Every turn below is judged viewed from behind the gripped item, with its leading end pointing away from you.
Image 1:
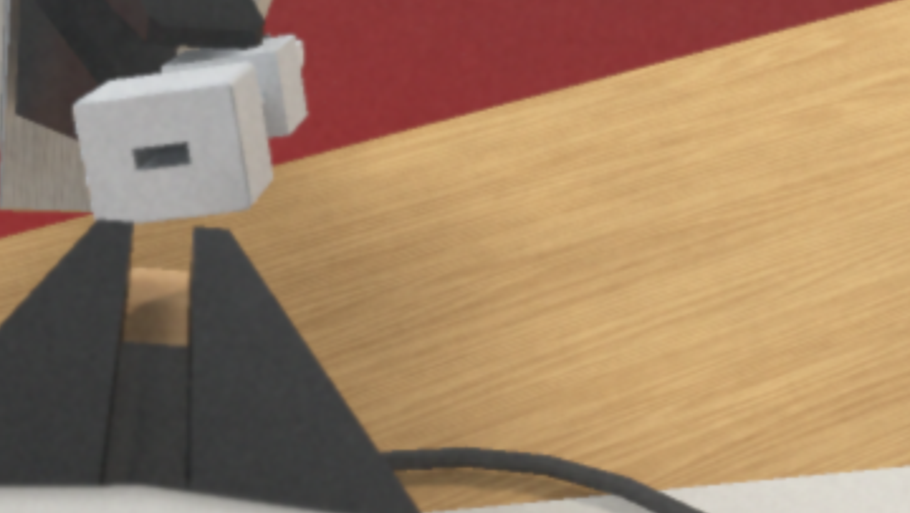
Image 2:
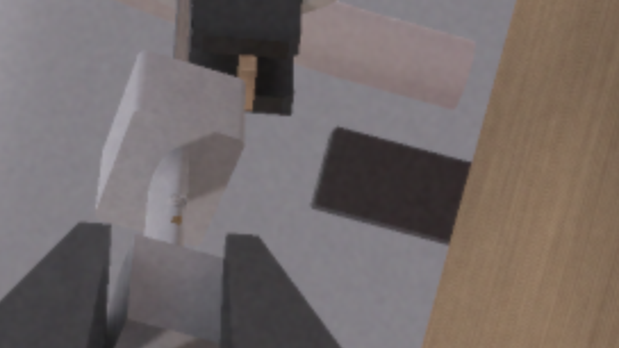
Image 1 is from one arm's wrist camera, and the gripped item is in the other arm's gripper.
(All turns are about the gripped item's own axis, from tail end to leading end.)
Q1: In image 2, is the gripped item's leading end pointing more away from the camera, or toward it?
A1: Away
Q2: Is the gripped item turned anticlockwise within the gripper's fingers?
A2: No
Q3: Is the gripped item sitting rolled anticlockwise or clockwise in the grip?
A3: Clockwise
